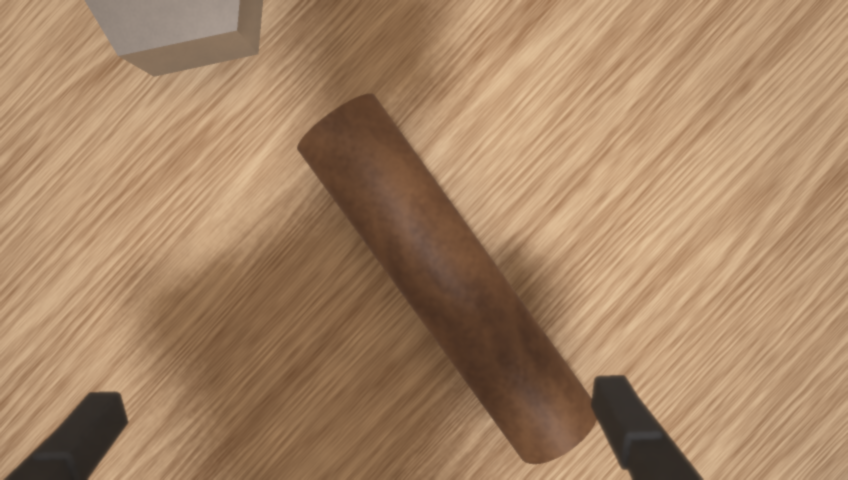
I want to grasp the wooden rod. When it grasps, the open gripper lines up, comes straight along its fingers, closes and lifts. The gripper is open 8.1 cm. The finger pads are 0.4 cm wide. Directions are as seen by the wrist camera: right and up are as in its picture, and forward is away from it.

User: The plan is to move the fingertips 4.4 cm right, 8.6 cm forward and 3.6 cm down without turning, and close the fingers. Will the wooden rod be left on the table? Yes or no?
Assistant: Yes

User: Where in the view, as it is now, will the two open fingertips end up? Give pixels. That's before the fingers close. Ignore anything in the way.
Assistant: (400, 434) and (639, 425)

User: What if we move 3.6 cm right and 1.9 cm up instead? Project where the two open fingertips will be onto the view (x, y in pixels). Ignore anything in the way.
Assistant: (335, 295) and (797, 281)

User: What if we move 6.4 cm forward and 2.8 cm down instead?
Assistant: (249, 430) and (522, 421)

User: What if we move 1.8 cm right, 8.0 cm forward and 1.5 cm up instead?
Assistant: (321, 280) and (568, 273)

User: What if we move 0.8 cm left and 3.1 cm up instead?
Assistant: (79, 225) and (545, 213)

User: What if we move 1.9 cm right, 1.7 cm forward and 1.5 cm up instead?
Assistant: (267, 307) and (658, 296)

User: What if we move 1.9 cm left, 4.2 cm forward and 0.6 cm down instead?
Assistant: (145, 375) and (464, 365)
